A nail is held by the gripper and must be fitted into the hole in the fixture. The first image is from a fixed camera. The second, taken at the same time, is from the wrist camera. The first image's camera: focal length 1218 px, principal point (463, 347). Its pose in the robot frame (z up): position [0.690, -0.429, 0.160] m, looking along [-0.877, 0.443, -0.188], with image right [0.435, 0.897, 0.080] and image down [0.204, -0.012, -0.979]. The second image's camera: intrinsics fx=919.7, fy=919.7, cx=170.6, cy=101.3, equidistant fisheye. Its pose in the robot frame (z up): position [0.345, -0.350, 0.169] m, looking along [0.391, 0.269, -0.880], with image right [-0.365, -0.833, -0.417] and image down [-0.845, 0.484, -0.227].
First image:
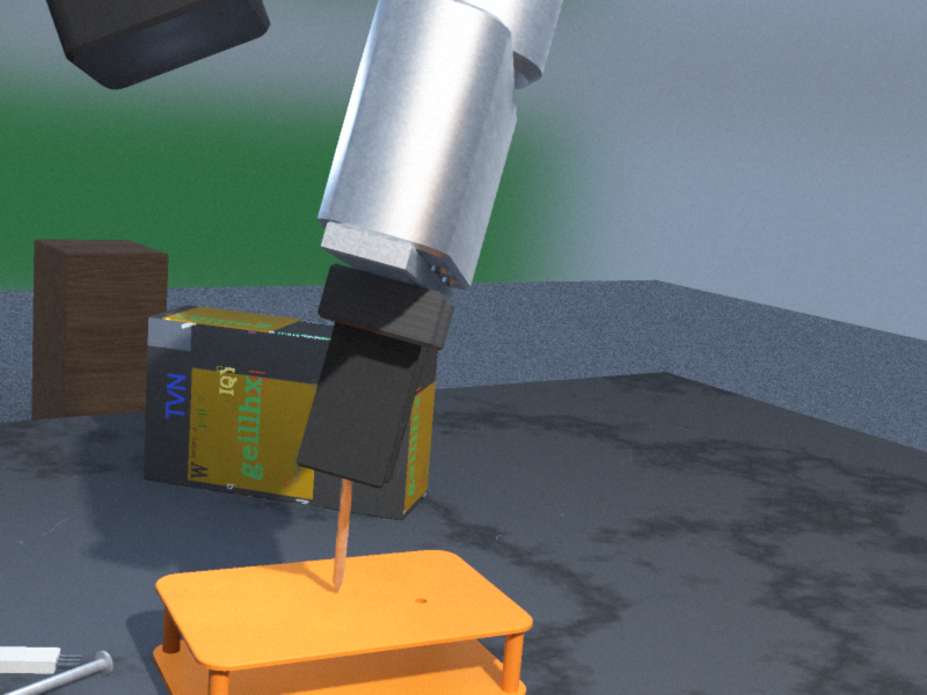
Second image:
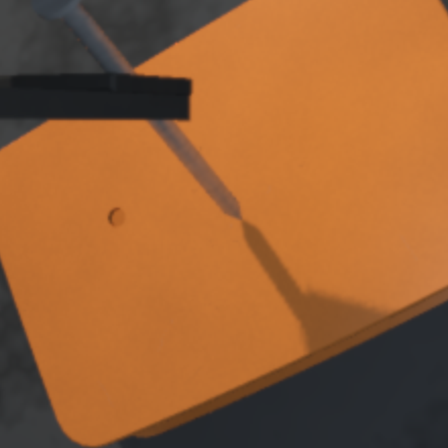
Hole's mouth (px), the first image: (420, 600)
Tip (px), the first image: (336, 592)
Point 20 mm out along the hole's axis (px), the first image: (426, 534)
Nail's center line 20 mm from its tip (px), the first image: (341, 538)
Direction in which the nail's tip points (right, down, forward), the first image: [-0.12, 0.85, 0.51]
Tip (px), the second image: (241, 219)
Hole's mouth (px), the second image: (116, 217)
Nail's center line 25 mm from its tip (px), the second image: (179, 144)
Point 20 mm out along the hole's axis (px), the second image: (59, 202)
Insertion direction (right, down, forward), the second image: [0.42, 0.23, 0.88]
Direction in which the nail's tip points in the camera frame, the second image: [0.42, 0.54, 0.73]
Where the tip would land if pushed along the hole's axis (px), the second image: (241, 219)
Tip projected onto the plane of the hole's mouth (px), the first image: (336, 593)
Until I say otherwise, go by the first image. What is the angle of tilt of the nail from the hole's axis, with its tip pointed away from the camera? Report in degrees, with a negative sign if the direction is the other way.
20.2
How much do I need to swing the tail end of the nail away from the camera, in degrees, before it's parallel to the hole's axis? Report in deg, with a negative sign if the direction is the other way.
20.2
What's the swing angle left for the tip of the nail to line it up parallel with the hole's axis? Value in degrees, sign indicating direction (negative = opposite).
-2.0
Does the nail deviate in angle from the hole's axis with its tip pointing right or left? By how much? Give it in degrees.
Left, 2.0 degrees
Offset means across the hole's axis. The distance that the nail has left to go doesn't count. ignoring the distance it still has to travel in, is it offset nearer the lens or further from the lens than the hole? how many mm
further from the lens, 1.7 mm
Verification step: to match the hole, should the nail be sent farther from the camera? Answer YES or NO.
NO
